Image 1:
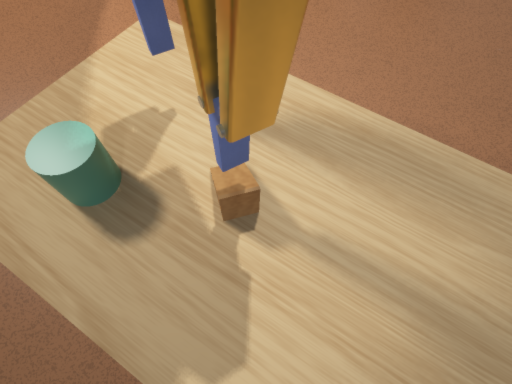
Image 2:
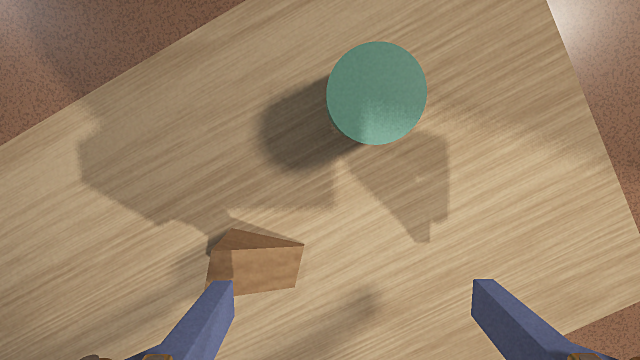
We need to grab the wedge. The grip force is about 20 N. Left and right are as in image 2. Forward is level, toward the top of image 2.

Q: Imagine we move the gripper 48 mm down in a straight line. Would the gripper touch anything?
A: Yes
